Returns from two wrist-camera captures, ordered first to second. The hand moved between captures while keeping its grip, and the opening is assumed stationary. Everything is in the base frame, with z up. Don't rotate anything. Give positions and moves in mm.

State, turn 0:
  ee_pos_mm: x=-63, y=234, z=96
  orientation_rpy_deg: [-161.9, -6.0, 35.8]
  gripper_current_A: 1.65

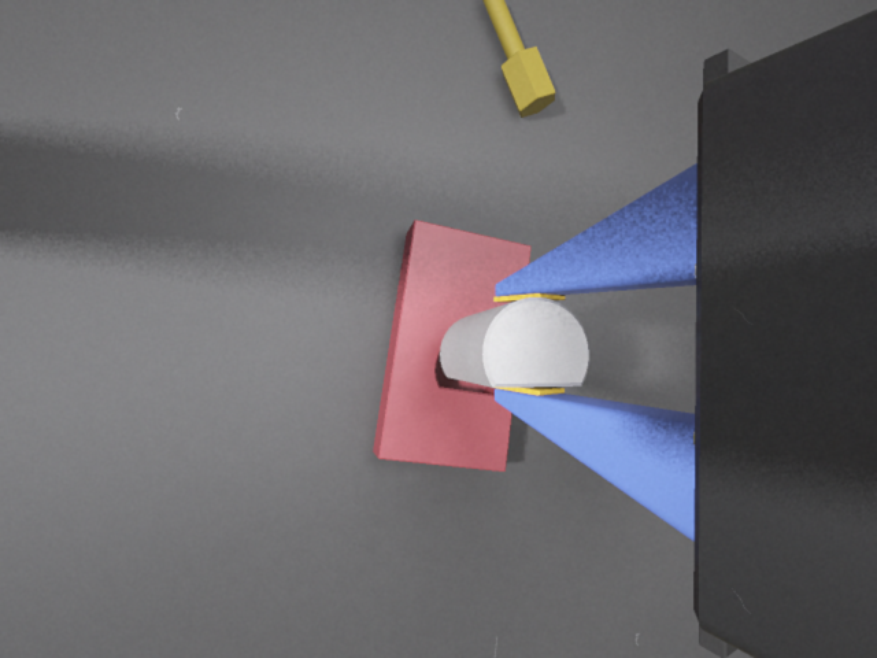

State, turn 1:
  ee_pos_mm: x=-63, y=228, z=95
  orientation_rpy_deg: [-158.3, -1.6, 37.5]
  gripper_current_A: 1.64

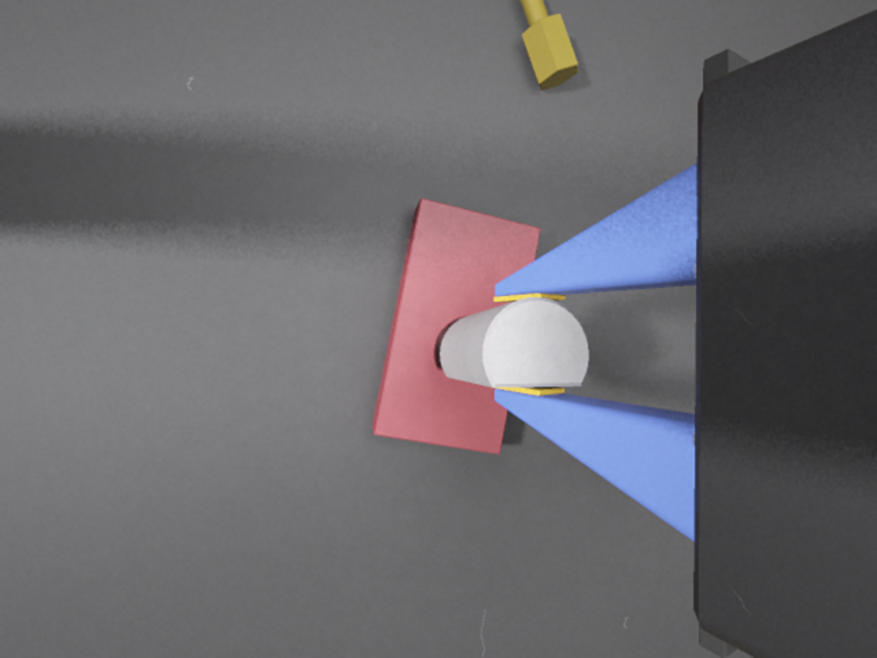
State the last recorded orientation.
[-158.3, -1.6, 37.5]
